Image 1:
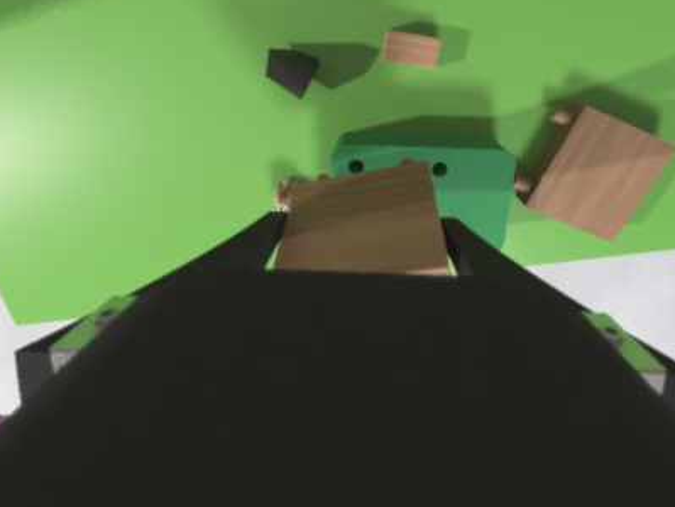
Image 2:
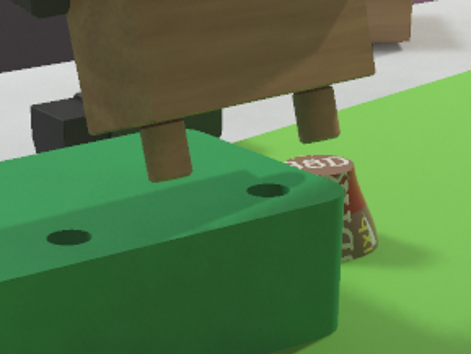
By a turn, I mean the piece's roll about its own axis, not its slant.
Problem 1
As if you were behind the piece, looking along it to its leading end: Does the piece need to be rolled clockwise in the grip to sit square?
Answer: yes

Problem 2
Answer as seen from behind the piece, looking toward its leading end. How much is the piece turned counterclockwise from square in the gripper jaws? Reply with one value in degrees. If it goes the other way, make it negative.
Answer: 15.6

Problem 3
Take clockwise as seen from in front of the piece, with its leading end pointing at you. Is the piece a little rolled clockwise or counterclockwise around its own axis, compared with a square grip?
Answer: clockwise
